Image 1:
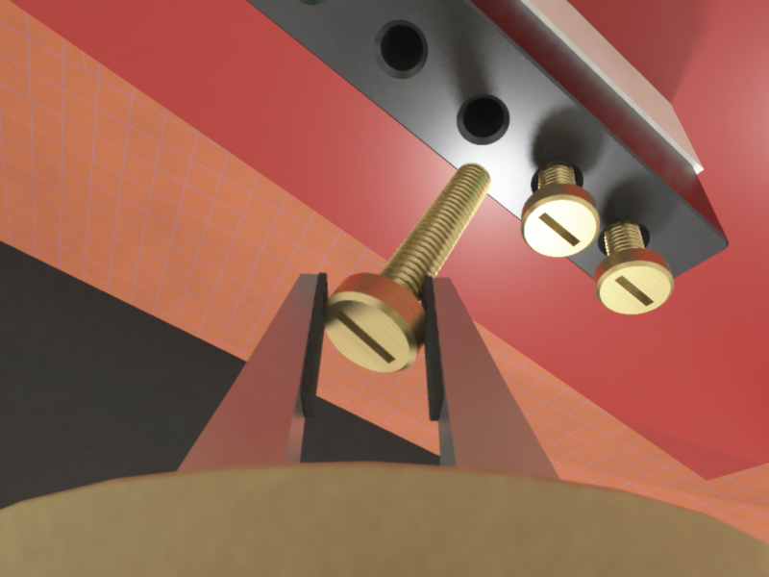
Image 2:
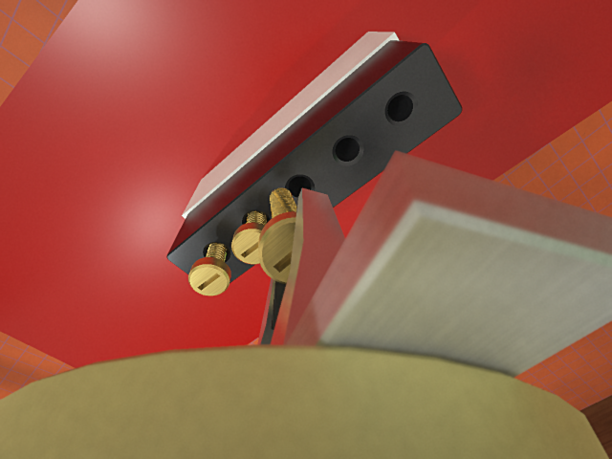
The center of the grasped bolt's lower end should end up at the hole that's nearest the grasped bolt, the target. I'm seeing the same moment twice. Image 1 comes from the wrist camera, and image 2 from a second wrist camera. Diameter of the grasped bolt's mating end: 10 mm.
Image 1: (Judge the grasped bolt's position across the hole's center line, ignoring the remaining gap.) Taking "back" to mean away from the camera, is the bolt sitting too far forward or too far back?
too far back

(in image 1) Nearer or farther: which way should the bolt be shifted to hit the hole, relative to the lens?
Nearer

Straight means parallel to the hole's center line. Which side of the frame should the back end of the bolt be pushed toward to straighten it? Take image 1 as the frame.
Right

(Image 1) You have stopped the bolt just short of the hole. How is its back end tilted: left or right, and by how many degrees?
Left, 12.8°
